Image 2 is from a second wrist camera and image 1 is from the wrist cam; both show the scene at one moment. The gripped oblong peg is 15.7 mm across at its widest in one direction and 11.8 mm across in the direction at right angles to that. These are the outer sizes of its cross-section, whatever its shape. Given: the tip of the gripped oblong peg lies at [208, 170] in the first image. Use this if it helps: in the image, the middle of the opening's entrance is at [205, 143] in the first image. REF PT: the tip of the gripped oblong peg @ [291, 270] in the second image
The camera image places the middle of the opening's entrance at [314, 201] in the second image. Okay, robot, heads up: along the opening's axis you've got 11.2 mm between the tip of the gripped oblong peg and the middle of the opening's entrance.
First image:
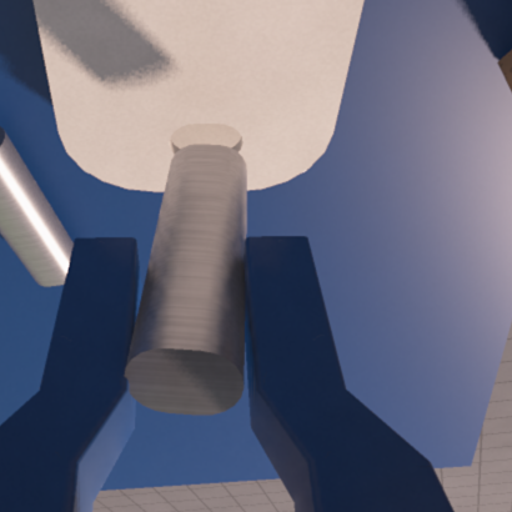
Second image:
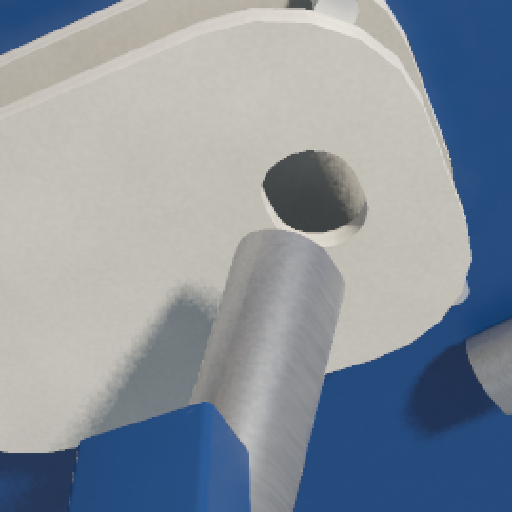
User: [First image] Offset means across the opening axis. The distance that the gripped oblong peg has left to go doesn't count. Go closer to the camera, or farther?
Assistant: Farther.
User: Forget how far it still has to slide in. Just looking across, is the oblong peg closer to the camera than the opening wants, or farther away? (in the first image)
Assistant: closer
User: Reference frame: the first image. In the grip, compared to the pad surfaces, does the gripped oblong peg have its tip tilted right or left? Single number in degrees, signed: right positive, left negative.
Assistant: 5
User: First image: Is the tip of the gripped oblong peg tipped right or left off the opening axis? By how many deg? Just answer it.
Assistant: right, 4°
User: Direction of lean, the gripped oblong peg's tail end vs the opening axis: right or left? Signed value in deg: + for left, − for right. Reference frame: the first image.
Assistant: 4
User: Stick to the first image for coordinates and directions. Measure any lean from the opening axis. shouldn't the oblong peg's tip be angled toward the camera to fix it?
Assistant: yes
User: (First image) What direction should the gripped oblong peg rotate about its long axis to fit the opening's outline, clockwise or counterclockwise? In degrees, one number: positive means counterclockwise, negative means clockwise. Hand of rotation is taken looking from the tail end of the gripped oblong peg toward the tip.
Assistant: -1
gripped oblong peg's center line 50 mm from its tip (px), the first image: [187, 349]
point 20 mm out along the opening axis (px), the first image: [208, 216]
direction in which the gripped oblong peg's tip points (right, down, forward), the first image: [0.09, -0.47, 0.88]
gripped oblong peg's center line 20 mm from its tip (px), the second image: [252, 414]
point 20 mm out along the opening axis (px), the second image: [327, 313]
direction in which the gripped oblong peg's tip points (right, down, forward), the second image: [0.26, -0.84, 0.48]
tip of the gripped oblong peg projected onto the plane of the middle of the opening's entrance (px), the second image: [286, 210]
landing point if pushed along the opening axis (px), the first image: [207, 130]
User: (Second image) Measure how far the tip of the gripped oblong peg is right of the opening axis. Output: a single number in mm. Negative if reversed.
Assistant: -3.7
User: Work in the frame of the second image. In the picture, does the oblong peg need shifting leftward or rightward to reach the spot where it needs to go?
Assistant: It needs shifting rightward.
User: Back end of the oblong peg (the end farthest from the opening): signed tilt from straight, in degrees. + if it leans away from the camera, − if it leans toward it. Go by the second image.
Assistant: 11°
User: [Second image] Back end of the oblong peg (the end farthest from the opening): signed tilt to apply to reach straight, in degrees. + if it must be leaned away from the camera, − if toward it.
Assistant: -11°
